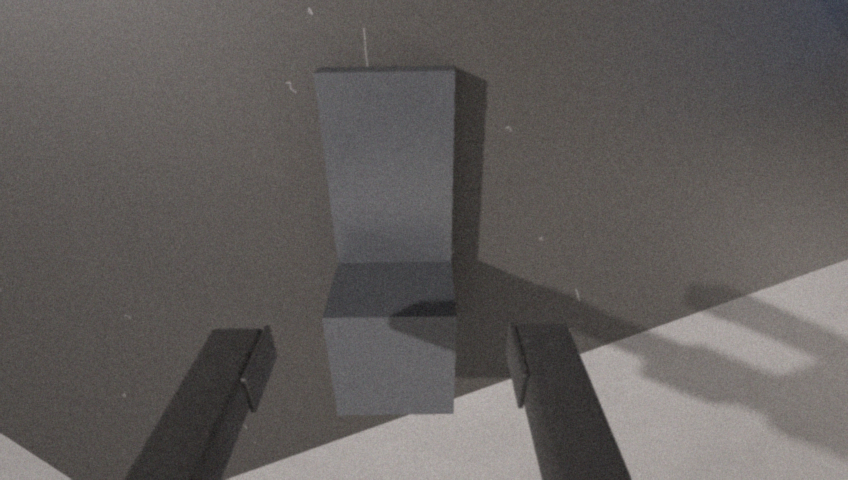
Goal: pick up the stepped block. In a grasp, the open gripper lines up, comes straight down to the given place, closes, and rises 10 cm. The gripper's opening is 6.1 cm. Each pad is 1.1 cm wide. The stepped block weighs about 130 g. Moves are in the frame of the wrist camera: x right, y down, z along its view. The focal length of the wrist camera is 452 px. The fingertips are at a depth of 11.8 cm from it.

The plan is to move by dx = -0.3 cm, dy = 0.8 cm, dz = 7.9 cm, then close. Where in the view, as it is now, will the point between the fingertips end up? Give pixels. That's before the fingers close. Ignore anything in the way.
[397, 316]

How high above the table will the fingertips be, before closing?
1.5 cm

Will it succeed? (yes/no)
yes
